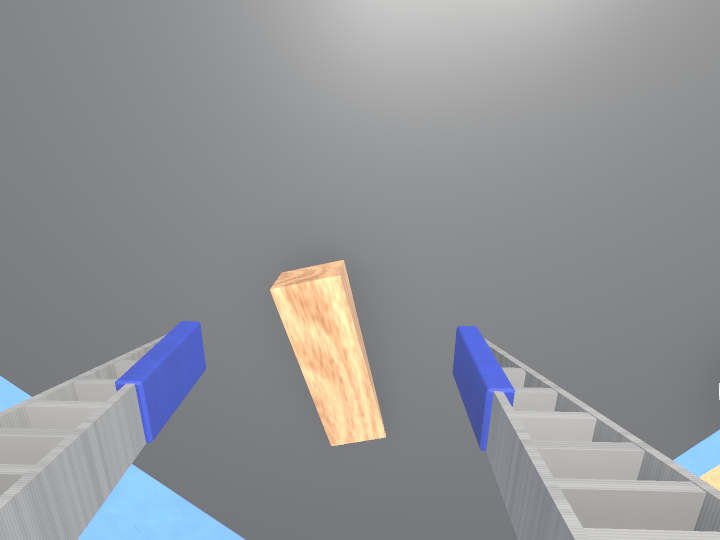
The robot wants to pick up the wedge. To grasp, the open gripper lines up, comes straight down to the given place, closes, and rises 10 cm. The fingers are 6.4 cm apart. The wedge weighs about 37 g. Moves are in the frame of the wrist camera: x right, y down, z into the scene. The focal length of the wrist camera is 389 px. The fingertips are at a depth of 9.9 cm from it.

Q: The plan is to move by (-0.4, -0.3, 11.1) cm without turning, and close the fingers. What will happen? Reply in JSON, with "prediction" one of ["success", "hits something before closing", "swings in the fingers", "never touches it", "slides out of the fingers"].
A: {"prediction": "success"}

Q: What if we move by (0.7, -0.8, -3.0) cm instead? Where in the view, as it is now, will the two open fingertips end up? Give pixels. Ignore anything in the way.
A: (173, 334) and (532, 340)

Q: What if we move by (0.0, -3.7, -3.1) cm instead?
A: (135, 174) and (496, 177)

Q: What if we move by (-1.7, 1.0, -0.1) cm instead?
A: (137, 383) and (388, 388)

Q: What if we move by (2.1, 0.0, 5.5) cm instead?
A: (311, 319) and (473, 321)
